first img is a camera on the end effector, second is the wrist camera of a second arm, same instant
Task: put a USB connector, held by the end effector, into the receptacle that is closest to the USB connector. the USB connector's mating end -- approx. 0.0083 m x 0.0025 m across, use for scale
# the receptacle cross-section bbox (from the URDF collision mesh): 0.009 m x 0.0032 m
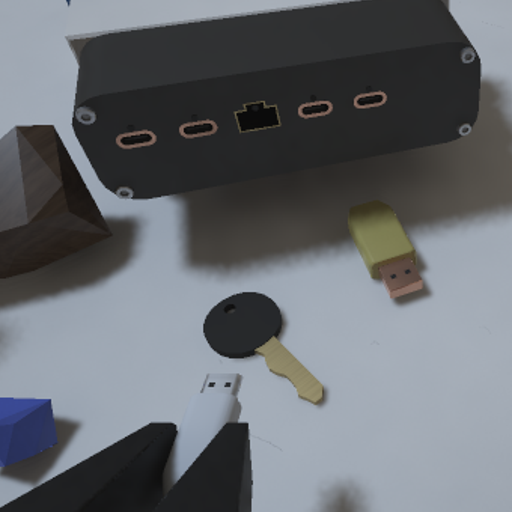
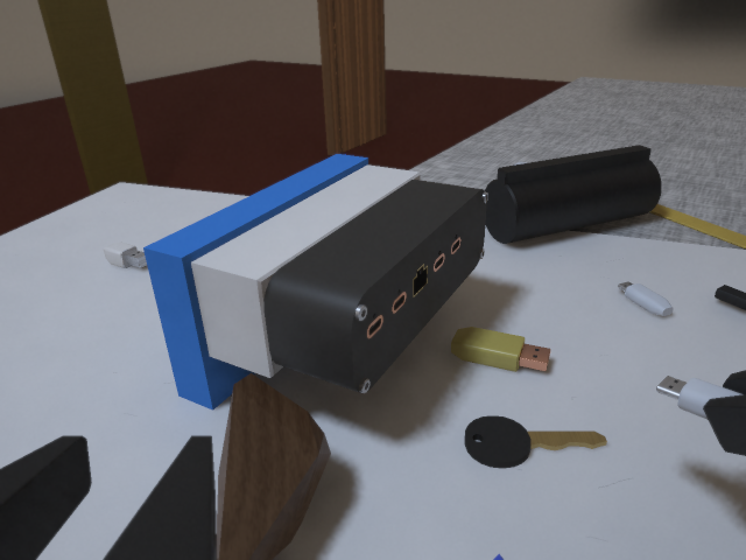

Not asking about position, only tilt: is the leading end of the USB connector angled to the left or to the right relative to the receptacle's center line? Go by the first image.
right
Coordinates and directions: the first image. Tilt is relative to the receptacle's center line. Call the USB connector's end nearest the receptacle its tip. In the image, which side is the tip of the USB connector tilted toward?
Right
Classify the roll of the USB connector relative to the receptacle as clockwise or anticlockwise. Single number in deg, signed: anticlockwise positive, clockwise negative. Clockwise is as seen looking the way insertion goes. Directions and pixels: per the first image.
0.3
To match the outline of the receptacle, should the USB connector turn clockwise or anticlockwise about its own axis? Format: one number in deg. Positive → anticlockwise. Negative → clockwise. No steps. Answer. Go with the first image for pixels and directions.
-0.3
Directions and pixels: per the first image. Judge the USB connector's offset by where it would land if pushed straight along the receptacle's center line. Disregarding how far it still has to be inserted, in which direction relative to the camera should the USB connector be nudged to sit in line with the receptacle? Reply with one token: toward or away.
toward
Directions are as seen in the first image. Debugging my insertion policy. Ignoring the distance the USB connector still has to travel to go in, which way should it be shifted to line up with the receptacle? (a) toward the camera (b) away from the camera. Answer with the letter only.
a
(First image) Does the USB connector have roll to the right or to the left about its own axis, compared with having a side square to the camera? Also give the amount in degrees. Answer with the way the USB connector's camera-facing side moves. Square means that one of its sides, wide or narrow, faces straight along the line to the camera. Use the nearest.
24.0 degrees left
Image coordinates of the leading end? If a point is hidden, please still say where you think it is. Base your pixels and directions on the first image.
x=225, y=375
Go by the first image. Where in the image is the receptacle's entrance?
x=198, y=128
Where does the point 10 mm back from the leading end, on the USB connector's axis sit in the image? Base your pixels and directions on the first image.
x=212, y=413
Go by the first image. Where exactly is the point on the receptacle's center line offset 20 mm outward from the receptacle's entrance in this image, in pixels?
x=202, y=168
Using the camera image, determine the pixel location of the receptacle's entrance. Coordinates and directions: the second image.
x=399, y=302
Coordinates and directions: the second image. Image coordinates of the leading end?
x=661, y=383
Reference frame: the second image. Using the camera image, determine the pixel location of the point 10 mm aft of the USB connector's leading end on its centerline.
x=696, y=396
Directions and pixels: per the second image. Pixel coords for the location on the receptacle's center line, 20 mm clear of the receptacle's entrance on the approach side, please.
x=449, y=315
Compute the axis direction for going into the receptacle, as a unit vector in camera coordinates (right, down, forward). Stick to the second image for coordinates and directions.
[-0.87, -0.21, 0.44]
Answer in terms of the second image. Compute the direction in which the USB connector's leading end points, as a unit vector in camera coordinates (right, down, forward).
[-0.67, -0.25, 0.70]
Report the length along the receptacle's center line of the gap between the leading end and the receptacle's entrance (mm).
90
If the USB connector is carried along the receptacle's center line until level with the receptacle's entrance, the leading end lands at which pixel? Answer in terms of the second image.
x=398, y=314
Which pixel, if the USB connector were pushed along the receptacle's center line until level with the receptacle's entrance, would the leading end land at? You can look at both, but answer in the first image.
x=201, y=141
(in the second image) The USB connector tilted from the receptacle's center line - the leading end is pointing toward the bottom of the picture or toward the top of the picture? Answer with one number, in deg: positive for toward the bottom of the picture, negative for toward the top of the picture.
-5.9
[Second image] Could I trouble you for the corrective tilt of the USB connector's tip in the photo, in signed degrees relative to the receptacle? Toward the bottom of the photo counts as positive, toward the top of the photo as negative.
+5.9°
